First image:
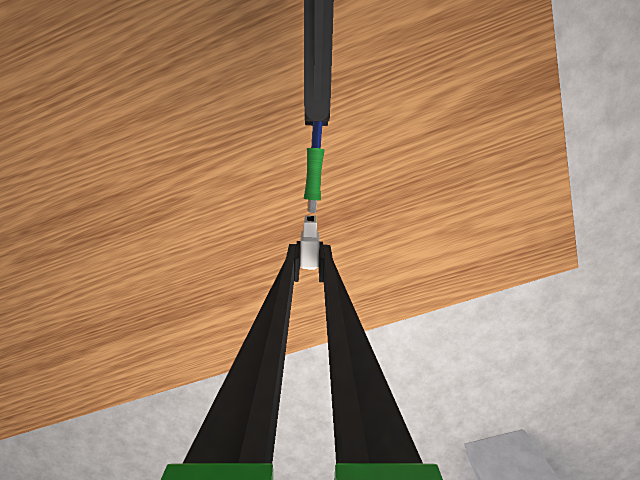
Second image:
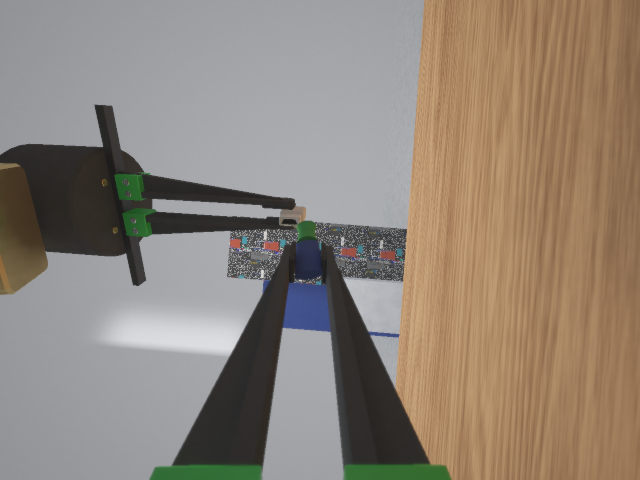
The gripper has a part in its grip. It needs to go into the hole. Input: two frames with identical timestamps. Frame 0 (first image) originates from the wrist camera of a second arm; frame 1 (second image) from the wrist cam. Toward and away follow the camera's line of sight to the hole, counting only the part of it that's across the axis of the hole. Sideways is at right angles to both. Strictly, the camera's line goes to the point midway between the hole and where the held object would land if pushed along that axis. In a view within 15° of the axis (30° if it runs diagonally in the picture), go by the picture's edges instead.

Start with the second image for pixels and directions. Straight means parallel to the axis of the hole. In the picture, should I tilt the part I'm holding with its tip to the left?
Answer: No
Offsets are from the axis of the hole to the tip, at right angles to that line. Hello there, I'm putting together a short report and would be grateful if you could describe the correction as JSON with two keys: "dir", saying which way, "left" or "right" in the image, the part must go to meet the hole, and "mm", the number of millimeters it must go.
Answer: {"dir": "left", "mm": 10.3}
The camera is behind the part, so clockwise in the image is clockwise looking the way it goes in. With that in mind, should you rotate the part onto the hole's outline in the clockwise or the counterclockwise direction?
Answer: Rotate it in the clockwise direction.
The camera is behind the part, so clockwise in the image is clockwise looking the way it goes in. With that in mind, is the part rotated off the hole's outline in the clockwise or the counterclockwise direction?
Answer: It's rotated off in the counterclockwise direction.
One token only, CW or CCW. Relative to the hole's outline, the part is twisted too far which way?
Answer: CCW
